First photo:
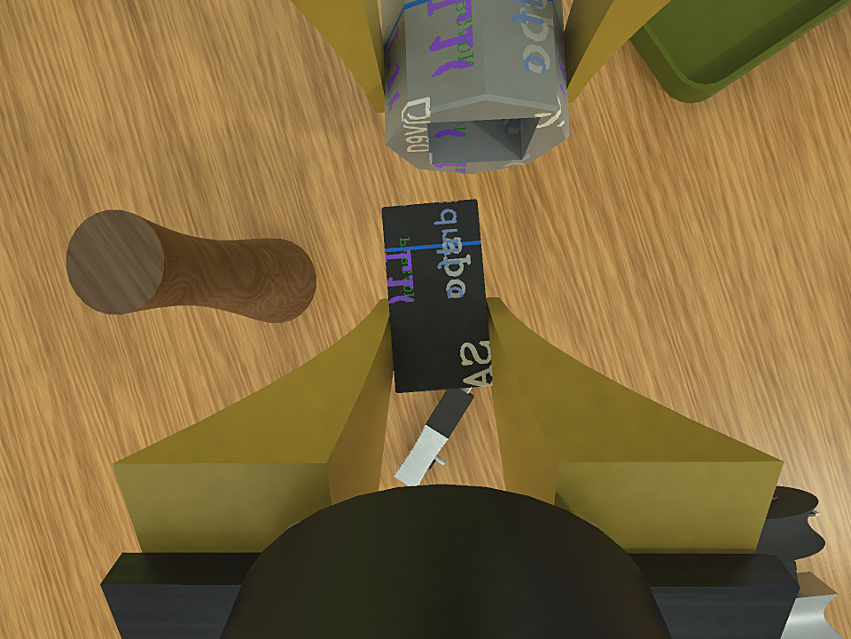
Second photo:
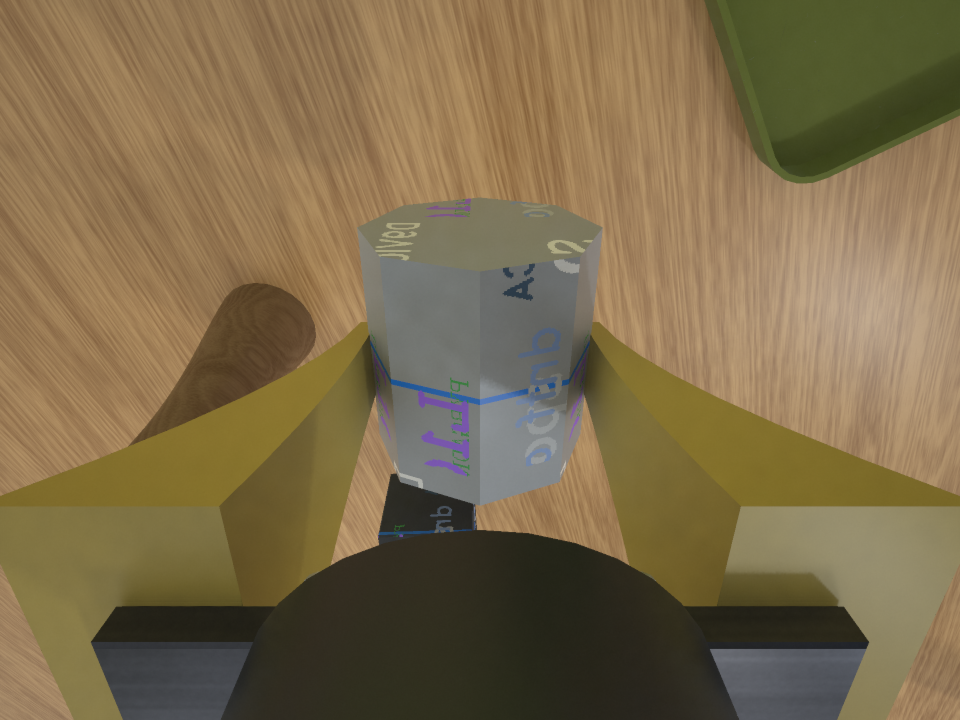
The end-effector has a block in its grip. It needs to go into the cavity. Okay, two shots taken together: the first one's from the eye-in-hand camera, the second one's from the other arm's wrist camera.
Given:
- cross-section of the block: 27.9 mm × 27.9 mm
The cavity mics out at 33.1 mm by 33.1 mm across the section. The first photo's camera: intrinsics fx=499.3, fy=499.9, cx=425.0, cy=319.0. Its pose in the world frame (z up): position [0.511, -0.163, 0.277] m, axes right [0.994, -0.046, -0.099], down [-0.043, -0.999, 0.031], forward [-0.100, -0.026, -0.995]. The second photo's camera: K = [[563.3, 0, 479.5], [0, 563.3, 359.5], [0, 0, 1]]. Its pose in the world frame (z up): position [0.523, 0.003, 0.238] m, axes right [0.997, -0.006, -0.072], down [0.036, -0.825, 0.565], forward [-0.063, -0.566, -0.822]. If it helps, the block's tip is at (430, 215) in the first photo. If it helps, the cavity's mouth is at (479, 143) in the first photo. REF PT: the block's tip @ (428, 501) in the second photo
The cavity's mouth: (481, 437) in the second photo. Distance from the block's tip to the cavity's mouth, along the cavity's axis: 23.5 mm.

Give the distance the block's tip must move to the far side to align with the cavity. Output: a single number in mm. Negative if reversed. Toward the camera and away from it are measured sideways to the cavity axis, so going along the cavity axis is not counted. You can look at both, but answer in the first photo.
+3

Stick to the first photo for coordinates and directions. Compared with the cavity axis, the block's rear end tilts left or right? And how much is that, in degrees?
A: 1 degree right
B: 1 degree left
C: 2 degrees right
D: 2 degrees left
C

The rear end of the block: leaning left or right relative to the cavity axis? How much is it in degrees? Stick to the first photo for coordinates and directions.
2 degrees right

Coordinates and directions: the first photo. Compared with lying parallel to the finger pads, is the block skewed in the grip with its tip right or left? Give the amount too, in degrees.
4 degrees left
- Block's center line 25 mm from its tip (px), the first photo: (436, 293)
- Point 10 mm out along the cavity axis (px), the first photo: (480, 173)
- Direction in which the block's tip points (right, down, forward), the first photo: [-0.08, -1.00, 0.06]
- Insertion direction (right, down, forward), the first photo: [-0.04, -1.00, 0.06]
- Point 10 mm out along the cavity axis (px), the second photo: (481, 463)
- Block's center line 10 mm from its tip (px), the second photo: (431, 524)
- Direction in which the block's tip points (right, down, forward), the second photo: [-0.04, -0.87, -0.50]
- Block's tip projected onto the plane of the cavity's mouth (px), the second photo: (425, 441)
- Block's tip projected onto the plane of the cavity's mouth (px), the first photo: (427, 143)
